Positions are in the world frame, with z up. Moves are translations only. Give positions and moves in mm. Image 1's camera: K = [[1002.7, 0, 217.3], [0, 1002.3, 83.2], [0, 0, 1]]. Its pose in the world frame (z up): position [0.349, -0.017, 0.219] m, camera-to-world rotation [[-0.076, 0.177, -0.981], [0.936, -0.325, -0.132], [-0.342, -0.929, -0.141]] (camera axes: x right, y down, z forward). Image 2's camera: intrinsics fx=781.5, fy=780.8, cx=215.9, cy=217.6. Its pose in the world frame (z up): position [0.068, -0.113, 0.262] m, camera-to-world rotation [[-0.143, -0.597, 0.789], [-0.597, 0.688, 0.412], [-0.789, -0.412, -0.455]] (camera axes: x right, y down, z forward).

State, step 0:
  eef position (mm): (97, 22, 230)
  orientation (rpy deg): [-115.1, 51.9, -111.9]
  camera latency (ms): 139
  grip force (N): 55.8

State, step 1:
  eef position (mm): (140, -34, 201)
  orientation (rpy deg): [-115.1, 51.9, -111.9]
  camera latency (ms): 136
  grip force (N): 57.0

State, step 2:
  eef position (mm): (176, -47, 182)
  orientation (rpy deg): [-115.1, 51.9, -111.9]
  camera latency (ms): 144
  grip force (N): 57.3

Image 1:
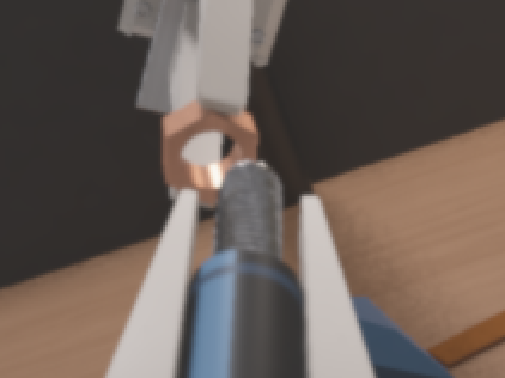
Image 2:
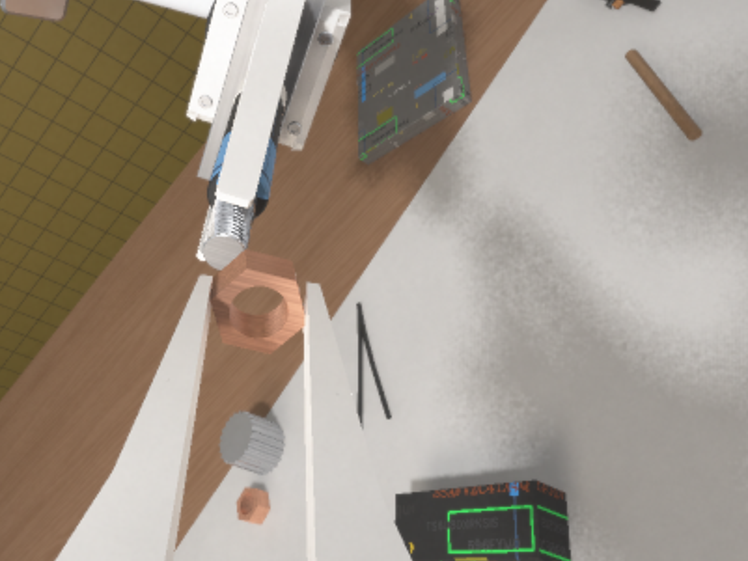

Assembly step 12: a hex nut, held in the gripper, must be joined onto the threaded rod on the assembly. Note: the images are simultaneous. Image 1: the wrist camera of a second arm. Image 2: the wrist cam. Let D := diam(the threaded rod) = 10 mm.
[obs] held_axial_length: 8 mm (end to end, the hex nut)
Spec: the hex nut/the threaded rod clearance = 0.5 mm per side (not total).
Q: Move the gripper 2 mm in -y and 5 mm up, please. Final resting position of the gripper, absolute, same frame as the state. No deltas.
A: (176, -49, 187)
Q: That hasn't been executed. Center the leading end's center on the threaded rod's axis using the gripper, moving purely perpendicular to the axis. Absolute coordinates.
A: (178, -38, 186)
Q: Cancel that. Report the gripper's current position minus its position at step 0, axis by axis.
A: (79, -69, -48)
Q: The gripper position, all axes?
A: (176, -47, 182)
